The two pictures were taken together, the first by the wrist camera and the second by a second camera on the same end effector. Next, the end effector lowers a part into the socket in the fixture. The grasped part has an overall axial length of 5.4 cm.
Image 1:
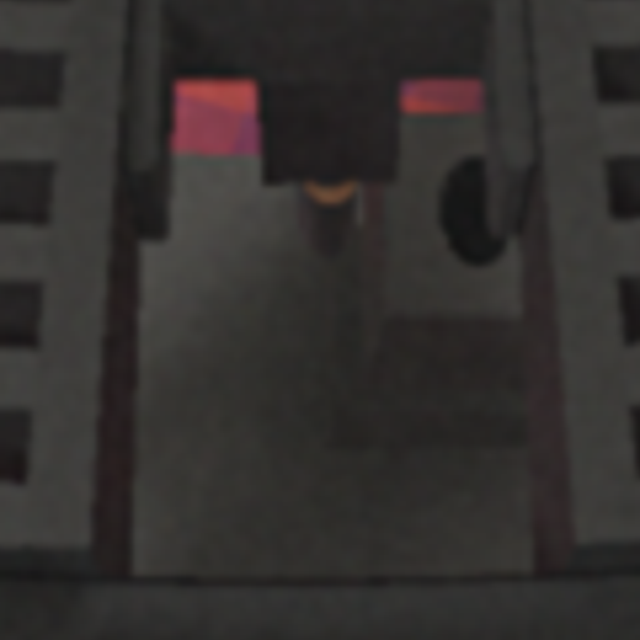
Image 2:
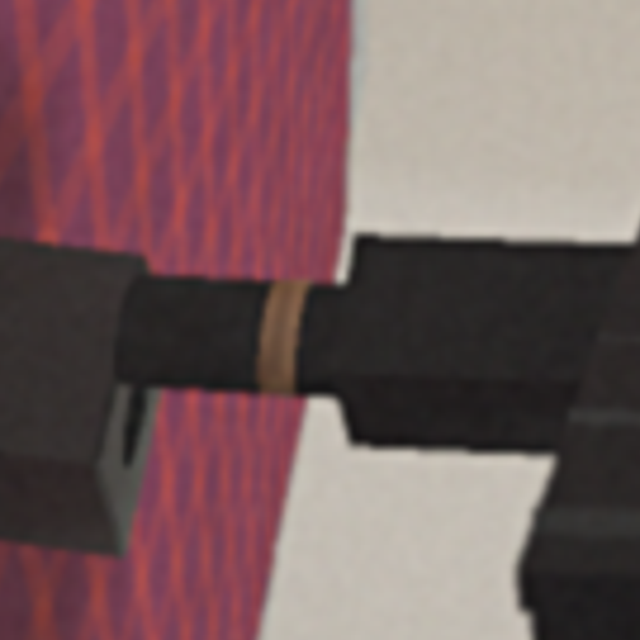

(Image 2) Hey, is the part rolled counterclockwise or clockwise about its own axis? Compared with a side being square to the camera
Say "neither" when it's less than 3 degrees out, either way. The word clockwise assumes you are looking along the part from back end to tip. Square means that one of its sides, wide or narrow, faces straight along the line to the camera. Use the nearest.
clockwise

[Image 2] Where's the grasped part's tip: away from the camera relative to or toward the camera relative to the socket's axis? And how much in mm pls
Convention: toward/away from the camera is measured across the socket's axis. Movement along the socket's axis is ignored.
toward, 9.3 mm

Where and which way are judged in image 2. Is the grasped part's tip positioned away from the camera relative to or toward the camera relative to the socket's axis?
toward

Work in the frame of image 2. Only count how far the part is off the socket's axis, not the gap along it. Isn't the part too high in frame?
Yes

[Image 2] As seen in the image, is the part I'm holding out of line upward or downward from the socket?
upward

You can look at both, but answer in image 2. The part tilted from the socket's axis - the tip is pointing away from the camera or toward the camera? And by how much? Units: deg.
away, 5 degrees

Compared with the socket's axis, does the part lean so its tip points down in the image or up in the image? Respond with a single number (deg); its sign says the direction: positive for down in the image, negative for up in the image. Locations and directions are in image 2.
3

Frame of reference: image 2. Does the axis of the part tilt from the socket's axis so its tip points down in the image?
yes

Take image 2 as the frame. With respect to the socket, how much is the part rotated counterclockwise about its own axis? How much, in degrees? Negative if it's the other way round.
0
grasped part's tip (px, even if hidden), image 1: [329, 207]
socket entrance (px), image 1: [475, 210]
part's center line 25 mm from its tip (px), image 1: [328, 30]
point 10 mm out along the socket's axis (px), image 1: [499, 148]
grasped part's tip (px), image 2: [128, 328]
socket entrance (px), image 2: [137, 408]
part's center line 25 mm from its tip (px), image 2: [522, 348]
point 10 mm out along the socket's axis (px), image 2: [279, 426]
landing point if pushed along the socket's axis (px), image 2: [113, 326]
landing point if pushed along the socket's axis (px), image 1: [328, 213]
